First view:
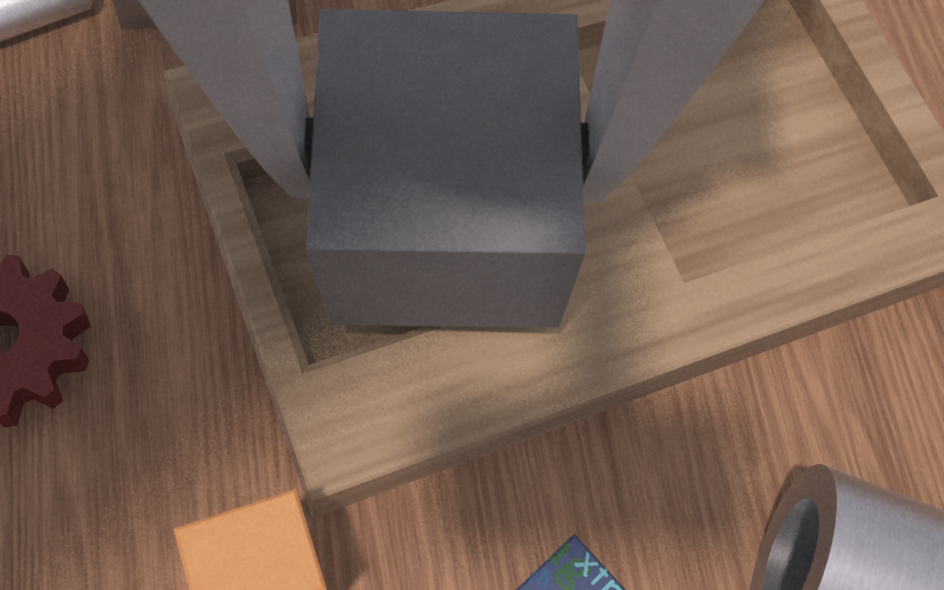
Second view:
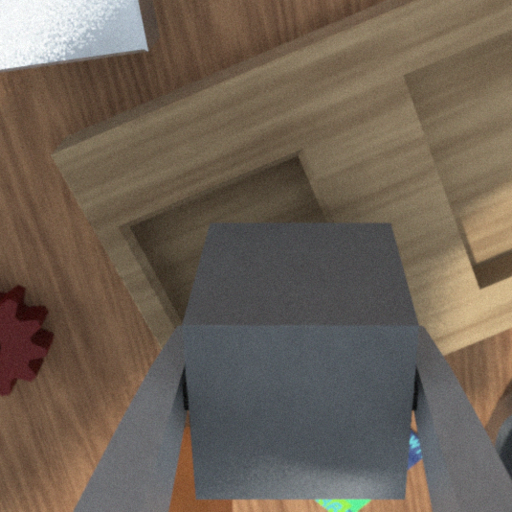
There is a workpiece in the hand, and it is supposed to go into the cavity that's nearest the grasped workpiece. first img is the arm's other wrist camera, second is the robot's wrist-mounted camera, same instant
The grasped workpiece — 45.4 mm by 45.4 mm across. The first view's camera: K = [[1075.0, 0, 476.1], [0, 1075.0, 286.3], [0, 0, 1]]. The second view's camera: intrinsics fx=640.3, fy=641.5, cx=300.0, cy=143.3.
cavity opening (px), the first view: [381, 223]
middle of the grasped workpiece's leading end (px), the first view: [446, 221]
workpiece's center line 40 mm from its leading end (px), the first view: [447, 129]
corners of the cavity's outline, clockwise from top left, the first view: [235, 158], [446, 101], [529, 288], [308, 361]
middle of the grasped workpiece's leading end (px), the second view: [300, 299]
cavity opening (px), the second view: [250, 269]
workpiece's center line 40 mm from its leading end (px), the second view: [300, 413]
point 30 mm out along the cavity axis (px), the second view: [253, 332]
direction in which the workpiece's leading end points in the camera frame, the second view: [0.00, -0.36, 0.93]
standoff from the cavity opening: 10 mm
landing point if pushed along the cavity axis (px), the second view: [296, 279]
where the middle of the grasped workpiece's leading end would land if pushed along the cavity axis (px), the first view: [441, 242]
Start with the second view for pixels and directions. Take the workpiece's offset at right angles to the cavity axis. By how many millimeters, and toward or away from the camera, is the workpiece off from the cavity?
5 mm away from the camera.
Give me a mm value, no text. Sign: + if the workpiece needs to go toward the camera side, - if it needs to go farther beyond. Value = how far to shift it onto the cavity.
5
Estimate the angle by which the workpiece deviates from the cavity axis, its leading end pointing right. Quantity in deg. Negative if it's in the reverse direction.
6
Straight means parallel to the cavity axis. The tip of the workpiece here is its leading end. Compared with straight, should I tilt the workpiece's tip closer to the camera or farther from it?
Farther from the camera.
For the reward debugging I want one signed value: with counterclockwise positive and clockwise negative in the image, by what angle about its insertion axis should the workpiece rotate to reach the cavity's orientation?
22°
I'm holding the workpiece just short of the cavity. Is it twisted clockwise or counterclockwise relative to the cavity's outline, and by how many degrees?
Clockwise, 22 degrees.
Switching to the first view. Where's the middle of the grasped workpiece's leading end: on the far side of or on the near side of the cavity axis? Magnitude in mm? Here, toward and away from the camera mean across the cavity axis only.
near side, 2 mm
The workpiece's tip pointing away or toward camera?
away
